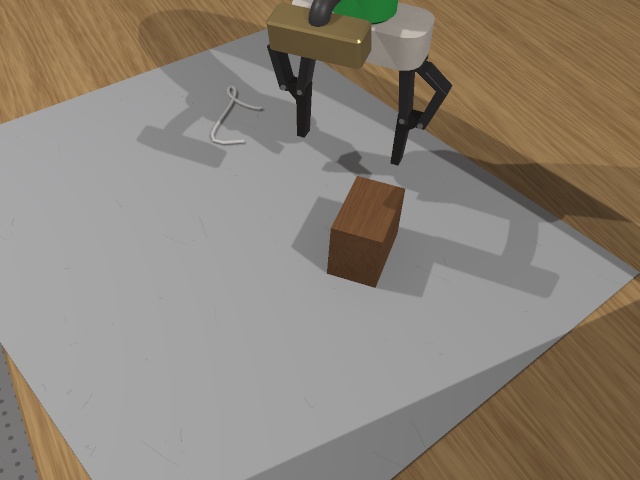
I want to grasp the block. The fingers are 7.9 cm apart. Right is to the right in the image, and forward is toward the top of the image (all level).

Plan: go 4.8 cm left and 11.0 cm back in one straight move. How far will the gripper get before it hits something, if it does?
About 4.0 cm
